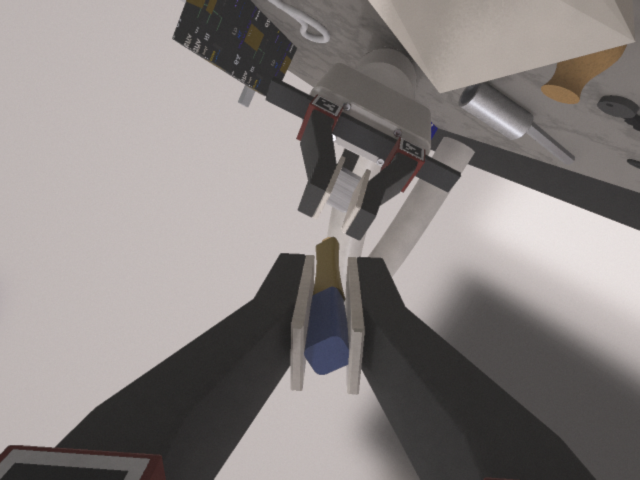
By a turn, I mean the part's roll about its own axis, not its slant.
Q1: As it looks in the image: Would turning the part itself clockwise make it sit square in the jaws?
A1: Yes
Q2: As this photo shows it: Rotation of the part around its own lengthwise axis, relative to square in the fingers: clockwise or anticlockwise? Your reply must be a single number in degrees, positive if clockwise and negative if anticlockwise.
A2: -31
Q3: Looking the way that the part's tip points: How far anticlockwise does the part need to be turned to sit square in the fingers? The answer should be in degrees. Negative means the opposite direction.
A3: -31
